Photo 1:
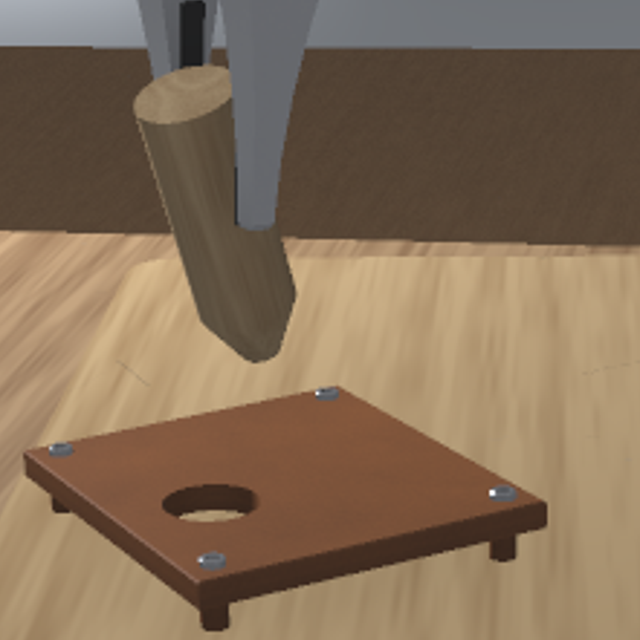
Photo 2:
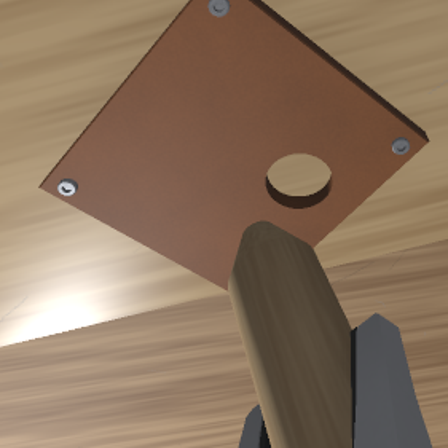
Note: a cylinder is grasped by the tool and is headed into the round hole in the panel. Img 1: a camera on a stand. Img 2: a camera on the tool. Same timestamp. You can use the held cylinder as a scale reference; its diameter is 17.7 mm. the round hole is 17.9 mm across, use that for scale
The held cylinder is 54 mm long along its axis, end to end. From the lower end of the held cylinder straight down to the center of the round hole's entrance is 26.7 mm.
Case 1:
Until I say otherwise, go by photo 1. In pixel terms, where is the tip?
(261, 350)
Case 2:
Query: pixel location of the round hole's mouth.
(211, 502)
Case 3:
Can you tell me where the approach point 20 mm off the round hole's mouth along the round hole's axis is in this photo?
(206, 397)
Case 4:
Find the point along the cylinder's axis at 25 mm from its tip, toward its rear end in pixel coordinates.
(227, 235)
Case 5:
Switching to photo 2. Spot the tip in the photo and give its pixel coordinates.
(258, 233)
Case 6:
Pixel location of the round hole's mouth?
(299, 181)
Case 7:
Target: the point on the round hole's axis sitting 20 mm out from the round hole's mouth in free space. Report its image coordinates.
(299, 236)
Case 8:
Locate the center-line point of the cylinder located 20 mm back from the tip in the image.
(289, 315)
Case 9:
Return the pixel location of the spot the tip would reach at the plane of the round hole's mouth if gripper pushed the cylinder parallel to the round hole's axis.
(265, 159)
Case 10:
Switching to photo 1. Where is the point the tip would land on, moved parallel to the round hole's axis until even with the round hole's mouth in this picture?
(266, 490)
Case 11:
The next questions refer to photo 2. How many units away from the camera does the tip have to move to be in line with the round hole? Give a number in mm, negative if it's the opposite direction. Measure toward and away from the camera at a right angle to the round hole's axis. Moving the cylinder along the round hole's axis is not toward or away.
6.7
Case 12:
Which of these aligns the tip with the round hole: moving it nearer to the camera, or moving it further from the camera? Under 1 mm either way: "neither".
further
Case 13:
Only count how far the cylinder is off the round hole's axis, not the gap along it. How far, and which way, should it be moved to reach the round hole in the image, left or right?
9.0 mm right
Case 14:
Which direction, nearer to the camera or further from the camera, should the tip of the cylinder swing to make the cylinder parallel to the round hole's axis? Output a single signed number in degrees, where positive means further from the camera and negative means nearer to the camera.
4.2
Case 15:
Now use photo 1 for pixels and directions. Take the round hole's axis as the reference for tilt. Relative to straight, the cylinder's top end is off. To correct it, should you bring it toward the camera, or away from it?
away
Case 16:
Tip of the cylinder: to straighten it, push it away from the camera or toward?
Toward
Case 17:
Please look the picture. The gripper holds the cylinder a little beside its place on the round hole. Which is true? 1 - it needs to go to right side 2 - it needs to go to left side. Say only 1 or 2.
2
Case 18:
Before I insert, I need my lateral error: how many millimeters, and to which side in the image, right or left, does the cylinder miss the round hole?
9.9 mm, right
